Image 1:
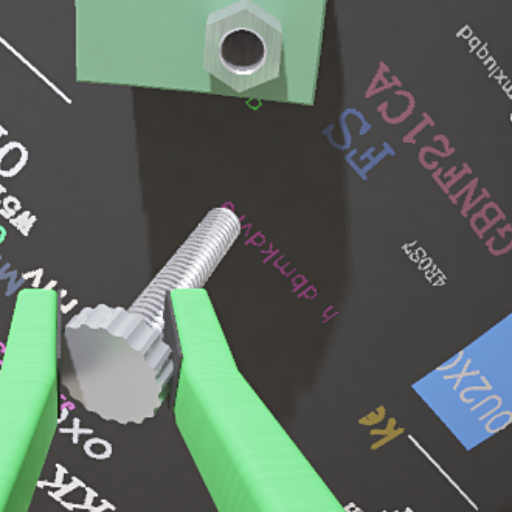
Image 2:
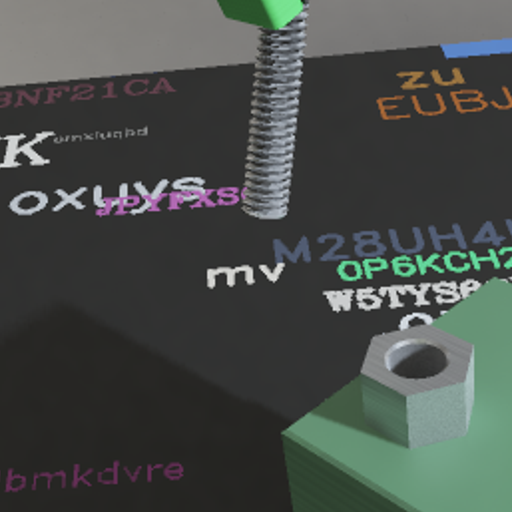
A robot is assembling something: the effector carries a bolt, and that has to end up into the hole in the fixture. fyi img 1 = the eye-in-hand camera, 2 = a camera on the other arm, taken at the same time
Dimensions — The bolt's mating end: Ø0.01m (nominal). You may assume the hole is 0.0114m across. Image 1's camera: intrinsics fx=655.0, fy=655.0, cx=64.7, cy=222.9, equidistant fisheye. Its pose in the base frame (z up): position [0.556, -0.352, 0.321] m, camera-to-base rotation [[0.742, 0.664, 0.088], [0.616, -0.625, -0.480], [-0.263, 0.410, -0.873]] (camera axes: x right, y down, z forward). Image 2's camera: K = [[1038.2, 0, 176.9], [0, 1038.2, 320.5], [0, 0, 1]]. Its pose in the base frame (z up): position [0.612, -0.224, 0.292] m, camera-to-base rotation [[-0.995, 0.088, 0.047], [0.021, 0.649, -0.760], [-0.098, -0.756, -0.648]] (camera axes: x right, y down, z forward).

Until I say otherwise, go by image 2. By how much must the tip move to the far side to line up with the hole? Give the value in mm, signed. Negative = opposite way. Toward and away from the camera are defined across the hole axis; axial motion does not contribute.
-29.7
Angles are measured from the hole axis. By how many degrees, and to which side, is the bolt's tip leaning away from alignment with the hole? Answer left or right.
12 degrees, left
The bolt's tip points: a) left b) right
a
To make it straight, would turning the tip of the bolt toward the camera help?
No
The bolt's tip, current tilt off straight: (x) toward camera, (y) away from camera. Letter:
x
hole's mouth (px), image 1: [242, 51]
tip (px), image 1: [223, 223]
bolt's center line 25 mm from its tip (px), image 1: [186, 272]
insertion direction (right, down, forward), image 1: [0.26, -0.51, 0.82]
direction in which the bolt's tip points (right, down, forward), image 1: [0.53, -0.45, 0.72]
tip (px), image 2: [264, 212]
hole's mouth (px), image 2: [417, 358]
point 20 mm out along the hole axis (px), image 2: [412, 274]
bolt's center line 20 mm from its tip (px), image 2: [273, 119]
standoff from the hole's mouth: 19.7 mm
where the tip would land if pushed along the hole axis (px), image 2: [275, 288]
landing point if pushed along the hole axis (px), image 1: [227, 188]
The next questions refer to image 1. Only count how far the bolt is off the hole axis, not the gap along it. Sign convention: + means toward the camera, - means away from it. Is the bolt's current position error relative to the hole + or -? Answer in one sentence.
The error is -.
